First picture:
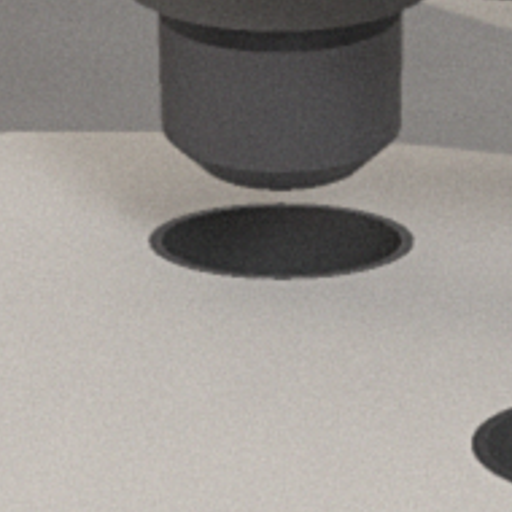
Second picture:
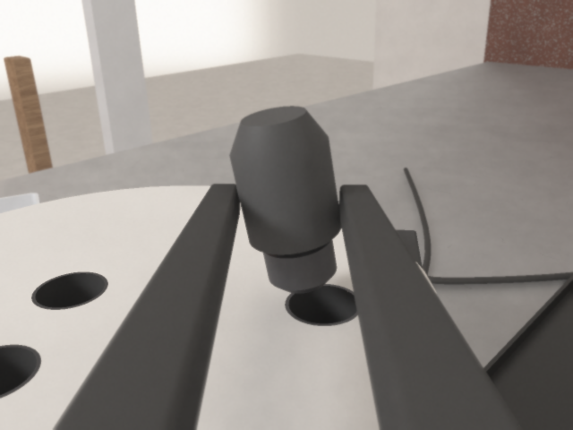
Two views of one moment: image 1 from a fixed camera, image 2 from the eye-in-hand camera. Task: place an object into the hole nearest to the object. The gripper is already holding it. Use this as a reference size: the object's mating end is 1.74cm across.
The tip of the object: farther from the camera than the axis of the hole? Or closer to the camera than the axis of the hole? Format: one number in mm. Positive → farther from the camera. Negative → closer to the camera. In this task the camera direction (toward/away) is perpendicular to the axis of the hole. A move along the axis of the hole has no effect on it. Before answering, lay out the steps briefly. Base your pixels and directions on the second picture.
The second picture: tip at [304, 279], hole at [323, 303]
The first picture: tip at [282, 156], hole at [281, 239]
Let g be the gap along the axis, d the offset away from the second picture's camera, and s the offset to the right in the second picture
s ≈ -4.9 mm
In the second picture it looks 5.9 mm out along the axis: 0.84 g + 0.54 d + 0.01 s = 5.9
In the first picture it looks 0.1 mm across the axis (right is positive): -0.97 d + 0.23 s = 0.1
Solving: g = 7.9 mm, d = -1.3 mm
So: -1.3
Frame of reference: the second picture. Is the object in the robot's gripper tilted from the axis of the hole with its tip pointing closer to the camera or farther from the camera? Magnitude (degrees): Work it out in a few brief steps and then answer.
Tip at [304, 279]
30 mm back along its center line: [283, 169]
If it were straight, that would be at [302, 166]
The difference has a component of 1.1 px closer to the camera
At about 1.41 px/mm, that's 1.1 / 1.41 = 0.8 mm
Its back end leans asin(0.8 / 30) = 2° that way, so its tip points farther from the camera
So: 2° farther
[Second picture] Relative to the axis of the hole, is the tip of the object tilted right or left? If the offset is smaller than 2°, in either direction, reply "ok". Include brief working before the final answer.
Tip at [304, 279]
30 mm back along its center line: [283, 169]
If it were straight, that would be at [302, 166]
The difference has a component of 19.1 px left
At about 4.34 px/mm, that's 19.1 / 4.34 = 4.4 mm
Its back end leans asin(4.4 / 30) = 8° that way, so its tip points right
So: right
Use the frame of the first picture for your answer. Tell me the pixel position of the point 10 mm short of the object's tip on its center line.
[280, 26]
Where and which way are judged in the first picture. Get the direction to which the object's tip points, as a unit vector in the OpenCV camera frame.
[-0.01, 0.85, 0.53]
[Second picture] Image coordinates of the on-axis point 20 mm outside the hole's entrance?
[323, 234]
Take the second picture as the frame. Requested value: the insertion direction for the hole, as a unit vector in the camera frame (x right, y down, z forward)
[0.02, 0.92, 0.40]
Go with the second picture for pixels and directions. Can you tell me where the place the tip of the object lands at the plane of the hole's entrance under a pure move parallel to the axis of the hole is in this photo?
[304, 306]
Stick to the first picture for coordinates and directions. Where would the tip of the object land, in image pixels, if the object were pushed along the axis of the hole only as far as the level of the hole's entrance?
[282, 259]
